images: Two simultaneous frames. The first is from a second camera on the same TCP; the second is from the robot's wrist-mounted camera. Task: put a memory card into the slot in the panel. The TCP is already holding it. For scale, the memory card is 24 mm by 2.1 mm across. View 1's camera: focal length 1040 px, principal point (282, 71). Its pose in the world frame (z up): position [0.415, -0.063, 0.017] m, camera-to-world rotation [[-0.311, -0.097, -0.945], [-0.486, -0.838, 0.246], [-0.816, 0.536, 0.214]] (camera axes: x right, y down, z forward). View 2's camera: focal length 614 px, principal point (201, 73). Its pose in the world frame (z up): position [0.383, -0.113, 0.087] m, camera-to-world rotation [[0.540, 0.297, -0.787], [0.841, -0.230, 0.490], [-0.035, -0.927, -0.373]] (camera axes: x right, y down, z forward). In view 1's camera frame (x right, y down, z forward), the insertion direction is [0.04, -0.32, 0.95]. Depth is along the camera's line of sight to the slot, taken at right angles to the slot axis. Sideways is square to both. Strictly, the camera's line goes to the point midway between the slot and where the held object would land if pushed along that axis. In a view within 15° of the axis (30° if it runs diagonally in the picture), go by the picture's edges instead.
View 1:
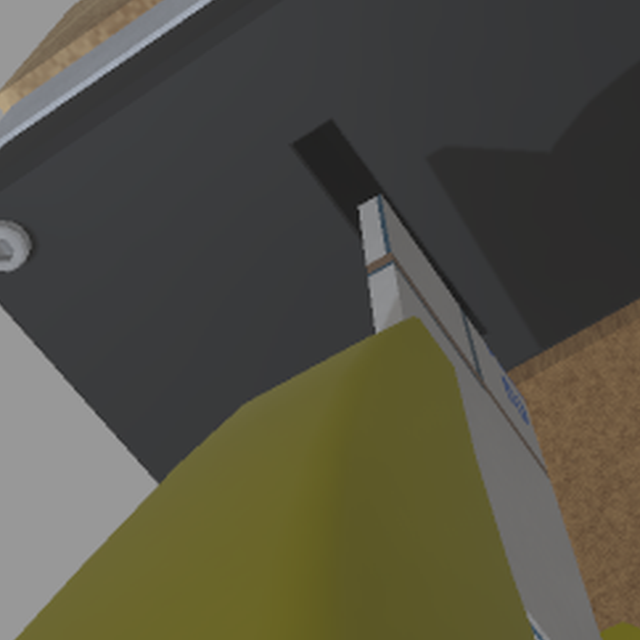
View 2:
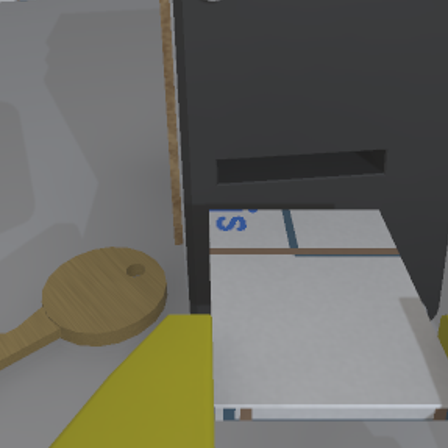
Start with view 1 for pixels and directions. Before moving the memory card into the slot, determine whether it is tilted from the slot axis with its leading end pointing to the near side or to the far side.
near side
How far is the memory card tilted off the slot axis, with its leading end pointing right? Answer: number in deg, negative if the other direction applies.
-1.4
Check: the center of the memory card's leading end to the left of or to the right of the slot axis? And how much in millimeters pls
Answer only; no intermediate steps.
3 mm right
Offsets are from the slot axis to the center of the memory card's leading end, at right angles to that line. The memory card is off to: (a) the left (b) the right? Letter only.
b
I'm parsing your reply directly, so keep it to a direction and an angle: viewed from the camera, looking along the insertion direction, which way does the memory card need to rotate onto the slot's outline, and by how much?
counterclockwise 2.0°
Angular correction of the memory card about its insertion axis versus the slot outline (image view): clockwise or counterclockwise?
counterclockwise
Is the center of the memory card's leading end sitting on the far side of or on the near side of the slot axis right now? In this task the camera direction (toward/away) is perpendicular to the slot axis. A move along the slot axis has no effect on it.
far side
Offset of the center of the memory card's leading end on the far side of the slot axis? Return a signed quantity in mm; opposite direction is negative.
2
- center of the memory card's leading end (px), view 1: (444, 305)
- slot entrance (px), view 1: (393, 242)
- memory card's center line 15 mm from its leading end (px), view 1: (474, 429)
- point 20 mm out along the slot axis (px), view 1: (410, 373)
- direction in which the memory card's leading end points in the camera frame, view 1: [0.00, -0.37, 0.93]
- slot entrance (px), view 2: (301, 167)
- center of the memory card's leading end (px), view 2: (293, 215)
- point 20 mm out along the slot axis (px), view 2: (336, 250)
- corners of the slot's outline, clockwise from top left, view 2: (217, 160), (386, 150), (384, 173), (218, 184)
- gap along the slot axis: 9 mm
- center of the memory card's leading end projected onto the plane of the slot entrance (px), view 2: (282, 182)
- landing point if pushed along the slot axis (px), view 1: (433, 254)
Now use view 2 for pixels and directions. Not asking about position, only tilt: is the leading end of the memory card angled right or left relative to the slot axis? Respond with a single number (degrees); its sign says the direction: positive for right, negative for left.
3.4
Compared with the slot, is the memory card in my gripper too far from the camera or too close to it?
It's too far from the camera.
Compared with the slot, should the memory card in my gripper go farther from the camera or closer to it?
It should go closer to the camera.
